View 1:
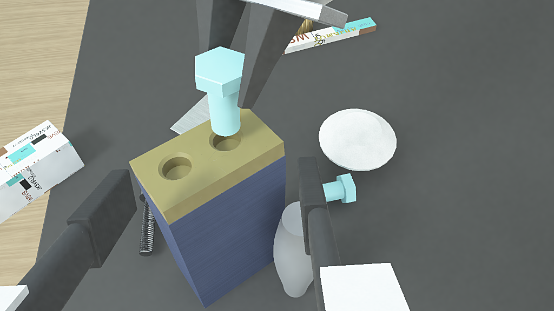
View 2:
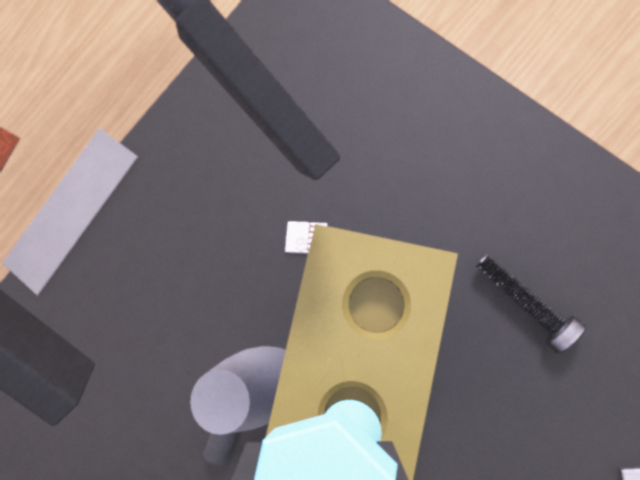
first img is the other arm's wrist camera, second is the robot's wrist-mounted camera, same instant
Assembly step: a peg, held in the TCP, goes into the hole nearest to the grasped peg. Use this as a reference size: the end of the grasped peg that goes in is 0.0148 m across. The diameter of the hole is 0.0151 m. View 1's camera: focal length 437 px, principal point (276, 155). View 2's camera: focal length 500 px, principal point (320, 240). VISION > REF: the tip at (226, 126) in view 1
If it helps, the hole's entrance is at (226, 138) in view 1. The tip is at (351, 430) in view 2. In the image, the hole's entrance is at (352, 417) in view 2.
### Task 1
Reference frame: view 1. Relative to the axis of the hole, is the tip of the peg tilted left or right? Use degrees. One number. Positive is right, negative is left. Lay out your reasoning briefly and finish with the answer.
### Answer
Tip at (226, 126)
30 mm back along its center line: (222, 82)
If it were straight, that would be at (216, 81)
The difference has a component of 5.4 px right
At about 2.17 px/mm, that's 5.4 / 2.17 = 2.5 mm
Its back end leans asin(2.5 / 30) = 5° that way, so its tip points left
So: -5

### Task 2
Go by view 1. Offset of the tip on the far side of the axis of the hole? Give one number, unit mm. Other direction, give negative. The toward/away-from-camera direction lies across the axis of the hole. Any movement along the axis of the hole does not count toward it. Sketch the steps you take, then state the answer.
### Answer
View 1: tip at (226, 126), hole at (226, 138)
View 2: tip at (351, 430), hole at (352, 417)
Let g be the gap along the axis, d the offset away from view 1's camera, and s the offset to the right in view 1
s ≈ 1.2 mm
In view 1 it looks 6.1 mm out along the axis: 0.69 g + 0.72 d = 6.1
In view 2 it looks 0.4 mm across the axis (right is positive): 0.91 d - 0.41 s = 0.4
Solving: g = 7.8 mm, d = 1.0 mm
So: 1.0

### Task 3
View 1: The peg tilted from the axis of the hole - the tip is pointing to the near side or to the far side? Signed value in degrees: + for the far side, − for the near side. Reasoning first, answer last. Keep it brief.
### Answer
If it were straight, the peg would be seen about 45° from end-on
It's seen about 43° from end-on
Its back end leans 45 - 43 = 2° to the near side, so its tip points to the far side
So: 2

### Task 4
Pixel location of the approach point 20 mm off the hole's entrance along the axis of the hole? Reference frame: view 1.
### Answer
(220, 110)

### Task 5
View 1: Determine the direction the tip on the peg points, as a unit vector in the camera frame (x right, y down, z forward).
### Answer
[-0.03, 0.63, 0.78]

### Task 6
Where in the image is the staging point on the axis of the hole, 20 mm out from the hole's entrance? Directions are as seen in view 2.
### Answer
(348, 437)

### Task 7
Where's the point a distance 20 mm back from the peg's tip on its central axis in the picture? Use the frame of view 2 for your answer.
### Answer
(338, 458)

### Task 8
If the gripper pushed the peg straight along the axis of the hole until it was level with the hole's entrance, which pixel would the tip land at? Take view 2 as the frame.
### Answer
(352, 423)

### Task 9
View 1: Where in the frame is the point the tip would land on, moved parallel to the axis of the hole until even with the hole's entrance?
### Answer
(228, 136)

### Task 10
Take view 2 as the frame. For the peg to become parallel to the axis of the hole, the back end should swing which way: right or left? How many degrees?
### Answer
right, 5°

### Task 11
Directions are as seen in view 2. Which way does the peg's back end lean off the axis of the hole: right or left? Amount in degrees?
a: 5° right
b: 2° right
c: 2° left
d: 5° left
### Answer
d
